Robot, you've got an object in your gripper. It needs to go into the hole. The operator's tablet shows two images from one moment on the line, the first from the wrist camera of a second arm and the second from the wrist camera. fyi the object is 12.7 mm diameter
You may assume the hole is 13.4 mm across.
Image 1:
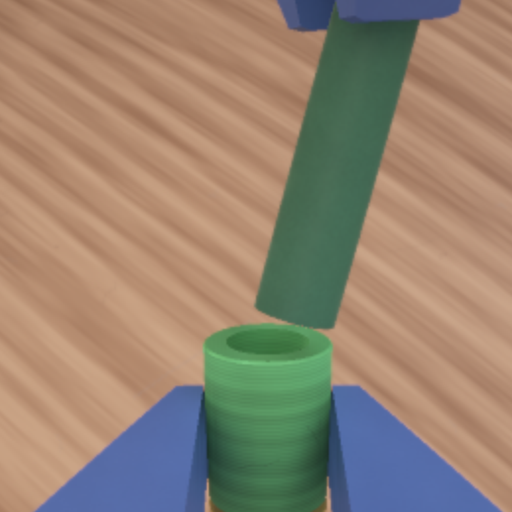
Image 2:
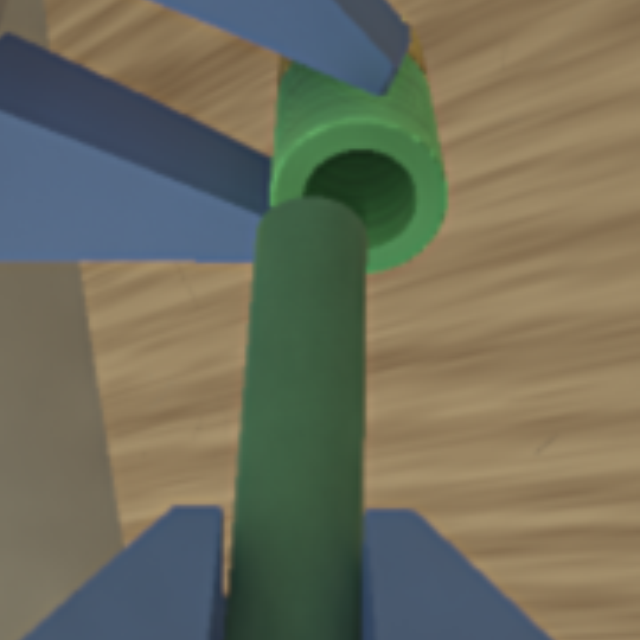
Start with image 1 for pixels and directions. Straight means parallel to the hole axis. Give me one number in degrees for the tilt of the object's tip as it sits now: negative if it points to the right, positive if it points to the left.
+14°
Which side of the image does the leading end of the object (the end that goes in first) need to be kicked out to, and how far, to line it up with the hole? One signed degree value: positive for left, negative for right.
-14°
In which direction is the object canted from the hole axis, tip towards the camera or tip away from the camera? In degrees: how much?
towards, 5°
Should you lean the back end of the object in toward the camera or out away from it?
toward
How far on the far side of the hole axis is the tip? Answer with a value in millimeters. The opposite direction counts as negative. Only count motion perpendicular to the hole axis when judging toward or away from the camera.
-4.3
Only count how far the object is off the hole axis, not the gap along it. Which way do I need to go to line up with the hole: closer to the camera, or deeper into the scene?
Deeper into the scene.
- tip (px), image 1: (294, 315)
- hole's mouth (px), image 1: (267, 341)
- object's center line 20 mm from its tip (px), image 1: (328, 188)
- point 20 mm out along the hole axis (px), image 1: (267, 217)
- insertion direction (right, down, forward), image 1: [0.00, 0.90, 0.43]
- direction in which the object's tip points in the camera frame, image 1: [-0.25, 0.90, 0.35]
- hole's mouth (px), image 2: (359, 200)
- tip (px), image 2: (311, 237)
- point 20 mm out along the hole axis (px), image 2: (365, 288)
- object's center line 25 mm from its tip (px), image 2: (303, 408)
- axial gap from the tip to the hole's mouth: 5.5 mm
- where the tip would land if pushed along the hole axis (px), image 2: (311, 215)
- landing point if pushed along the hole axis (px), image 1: (293, 349)
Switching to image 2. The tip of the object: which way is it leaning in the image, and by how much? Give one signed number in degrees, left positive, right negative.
-2°
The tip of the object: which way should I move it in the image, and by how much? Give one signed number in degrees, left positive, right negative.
2°
